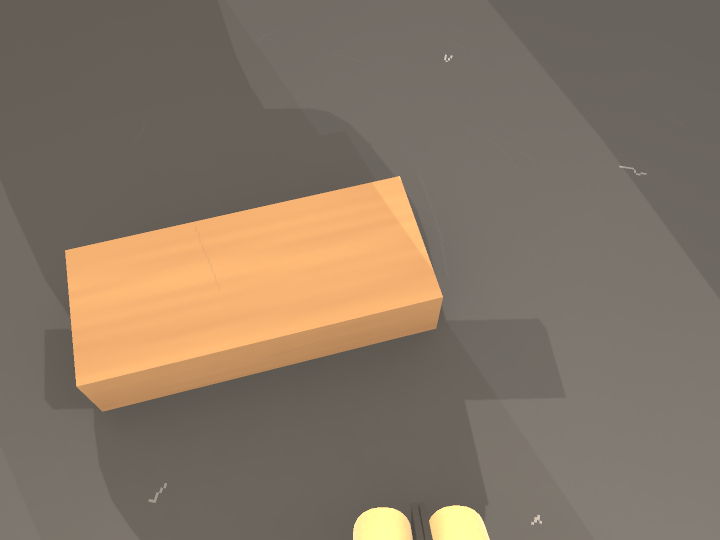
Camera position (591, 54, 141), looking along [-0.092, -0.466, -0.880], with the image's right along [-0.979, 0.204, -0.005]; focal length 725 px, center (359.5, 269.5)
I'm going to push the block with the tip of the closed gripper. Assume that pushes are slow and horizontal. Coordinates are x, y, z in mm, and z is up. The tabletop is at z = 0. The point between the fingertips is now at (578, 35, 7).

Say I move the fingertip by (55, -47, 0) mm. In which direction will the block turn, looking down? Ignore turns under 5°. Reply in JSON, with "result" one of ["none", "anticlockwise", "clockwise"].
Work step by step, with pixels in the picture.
The push goes from (418, 526) to (95, 343).
In the picture, it goes mostly left.
The center of mass is at (255, 290).
The push's line passes below the center of mass.
Pushing left, below the center of mass, turns it clockwise.
Answer: {"result": "clockwise"}
